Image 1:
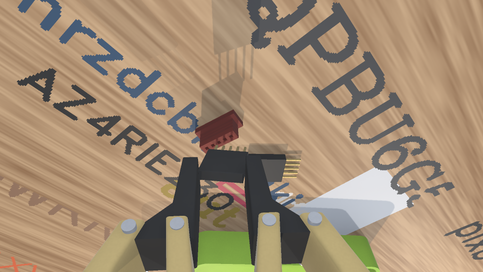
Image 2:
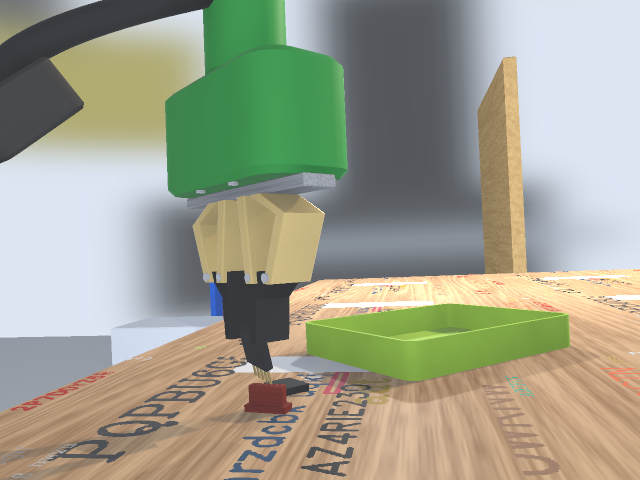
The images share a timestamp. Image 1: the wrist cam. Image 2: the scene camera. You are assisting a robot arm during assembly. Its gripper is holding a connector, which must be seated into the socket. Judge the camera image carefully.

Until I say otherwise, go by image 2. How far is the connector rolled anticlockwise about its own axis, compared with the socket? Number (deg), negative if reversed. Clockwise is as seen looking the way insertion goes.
-32
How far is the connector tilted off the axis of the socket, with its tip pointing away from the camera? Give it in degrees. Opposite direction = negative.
+18
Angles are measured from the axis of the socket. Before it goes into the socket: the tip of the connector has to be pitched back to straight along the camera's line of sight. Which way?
Toward the lens
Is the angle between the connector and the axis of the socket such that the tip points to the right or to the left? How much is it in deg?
10° right
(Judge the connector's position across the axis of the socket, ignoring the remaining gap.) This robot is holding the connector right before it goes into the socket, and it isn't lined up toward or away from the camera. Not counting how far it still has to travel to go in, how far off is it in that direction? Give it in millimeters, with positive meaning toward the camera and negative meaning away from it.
-5.8 mm
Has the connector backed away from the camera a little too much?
Yes
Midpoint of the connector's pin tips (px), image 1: (231, 146)
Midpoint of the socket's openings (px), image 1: (218, 142)
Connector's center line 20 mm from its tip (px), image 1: (224, 165)
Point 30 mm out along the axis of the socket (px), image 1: (219, 189)
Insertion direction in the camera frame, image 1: [-0.05, -0.64, 0.77]
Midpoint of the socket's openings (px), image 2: (267, 384)
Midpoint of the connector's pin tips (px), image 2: (263, 379)
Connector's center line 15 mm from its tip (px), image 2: (257, 355)
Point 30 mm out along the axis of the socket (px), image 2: (264, 328)
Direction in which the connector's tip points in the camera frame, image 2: [0.18, 0.93, 0.32]
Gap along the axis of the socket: 1.6 mm
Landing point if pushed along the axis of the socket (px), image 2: (263, 382)
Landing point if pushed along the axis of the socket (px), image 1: (231, 144)
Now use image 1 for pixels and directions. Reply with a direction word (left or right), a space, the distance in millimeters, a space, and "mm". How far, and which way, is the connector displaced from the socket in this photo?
right 5.9 mm
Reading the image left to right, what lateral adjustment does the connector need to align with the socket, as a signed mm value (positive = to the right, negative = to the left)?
-5.9 mm
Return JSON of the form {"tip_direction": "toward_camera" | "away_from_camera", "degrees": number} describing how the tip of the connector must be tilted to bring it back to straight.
{"tip_direction": "toward_camera", "degrees": 19}
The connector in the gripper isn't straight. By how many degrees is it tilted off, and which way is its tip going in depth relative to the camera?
19°, tip away from the camera
